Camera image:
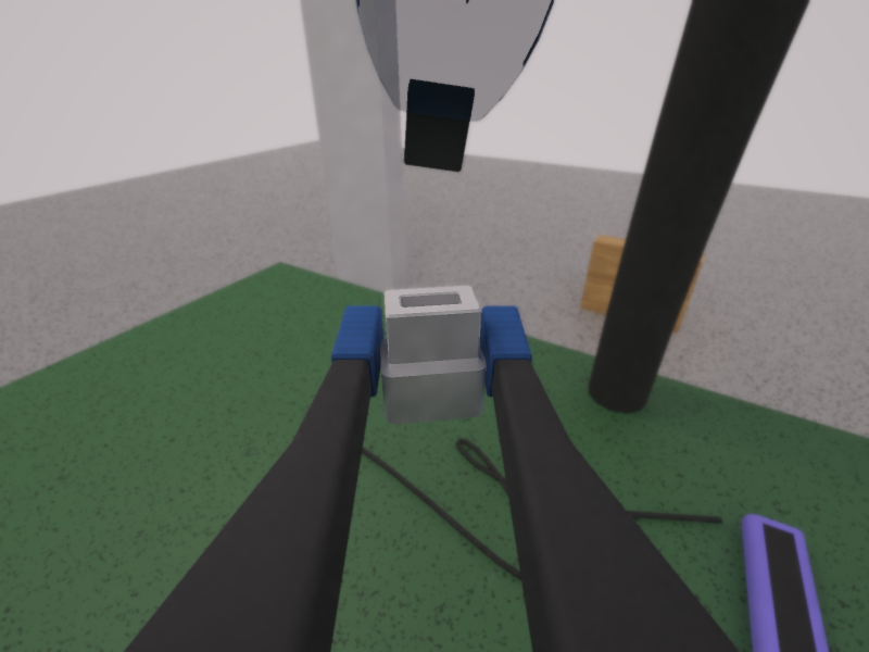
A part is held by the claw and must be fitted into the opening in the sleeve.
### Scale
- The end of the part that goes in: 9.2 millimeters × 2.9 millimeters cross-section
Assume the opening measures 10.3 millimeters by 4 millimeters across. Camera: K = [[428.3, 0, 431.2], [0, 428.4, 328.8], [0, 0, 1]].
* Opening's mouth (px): (431, 299)
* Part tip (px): (433, 163)
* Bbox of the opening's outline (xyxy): [400, 291, 462, 306]
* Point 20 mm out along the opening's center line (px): (429, 177)
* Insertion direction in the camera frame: [0.01, 0.84, 0.54]
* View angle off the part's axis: 58°
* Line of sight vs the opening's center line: 62°
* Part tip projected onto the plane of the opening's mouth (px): (433, 278)
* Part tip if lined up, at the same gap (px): (429, 174)
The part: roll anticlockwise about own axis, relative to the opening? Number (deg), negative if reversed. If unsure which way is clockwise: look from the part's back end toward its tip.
-10
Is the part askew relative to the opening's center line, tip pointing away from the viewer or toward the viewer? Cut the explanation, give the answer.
Away
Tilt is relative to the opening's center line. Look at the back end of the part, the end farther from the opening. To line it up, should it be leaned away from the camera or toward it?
Away
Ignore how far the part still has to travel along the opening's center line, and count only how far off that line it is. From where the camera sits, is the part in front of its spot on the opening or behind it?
behind
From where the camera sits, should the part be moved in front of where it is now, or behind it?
in front
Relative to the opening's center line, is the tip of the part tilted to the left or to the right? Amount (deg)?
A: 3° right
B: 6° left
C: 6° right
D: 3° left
B
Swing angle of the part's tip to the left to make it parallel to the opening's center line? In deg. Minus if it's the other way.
-6
